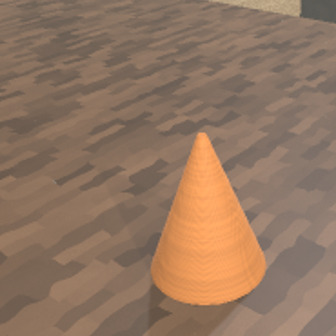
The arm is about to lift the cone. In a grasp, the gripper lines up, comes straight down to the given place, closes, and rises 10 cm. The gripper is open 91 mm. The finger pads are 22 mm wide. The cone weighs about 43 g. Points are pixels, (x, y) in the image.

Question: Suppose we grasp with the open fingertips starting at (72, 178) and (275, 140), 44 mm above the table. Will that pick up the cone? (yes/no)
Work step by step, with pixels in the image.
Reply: Way in: clear.
Between the pads: nothing. They close 2 mm to the side of it.
Answer: no
